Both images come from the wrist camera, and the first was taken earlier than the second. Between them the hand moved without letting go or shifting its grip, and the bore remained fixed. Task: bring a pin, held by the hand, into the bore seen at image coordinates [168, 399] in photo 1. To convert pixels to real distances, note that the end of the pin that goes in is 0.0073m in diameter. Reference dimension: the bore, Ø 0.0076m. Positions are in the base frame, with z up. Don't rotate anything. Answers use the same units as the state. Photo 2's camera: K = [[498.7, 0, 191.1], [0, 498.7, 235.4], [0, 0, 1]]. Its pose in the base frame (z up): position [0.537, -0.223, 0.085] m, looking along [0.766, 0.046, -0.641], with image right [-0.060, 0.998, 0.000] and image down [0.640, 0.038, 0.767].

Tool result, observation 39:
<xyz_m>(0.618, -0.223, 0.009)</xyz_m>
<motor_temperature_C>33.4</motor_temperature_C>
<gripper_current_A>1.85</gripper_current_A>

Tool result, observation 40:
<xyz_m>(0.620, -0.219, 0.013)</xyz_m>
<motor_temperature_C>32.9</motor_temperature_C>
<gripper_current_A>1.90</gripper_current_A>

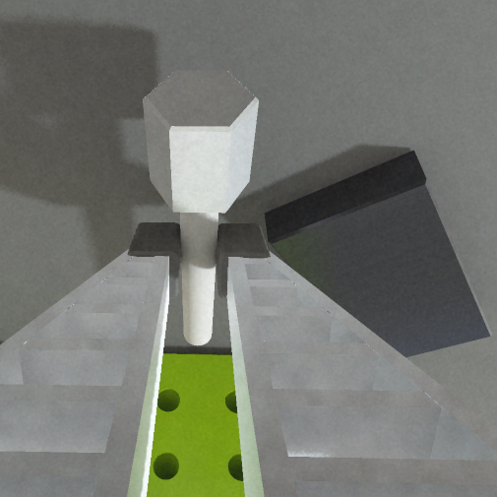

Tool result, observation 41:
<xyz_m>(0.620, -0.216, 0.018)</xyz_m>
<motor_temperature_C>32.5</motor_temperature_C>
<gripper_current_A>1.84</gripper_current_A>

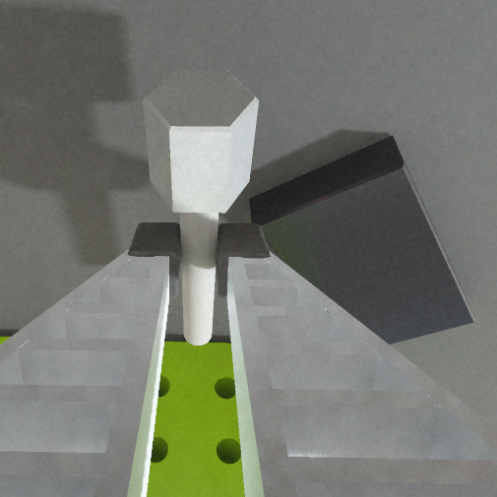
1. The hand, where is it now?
(0.620, -0.216, 0.018)

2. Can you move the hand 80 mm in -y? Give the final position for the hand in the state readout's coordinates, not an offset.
(0.620, -0.296, 0.018)

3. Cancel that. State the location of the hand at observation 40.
(0.620, -0.219, 0.013)

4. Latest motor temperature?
32.5 C
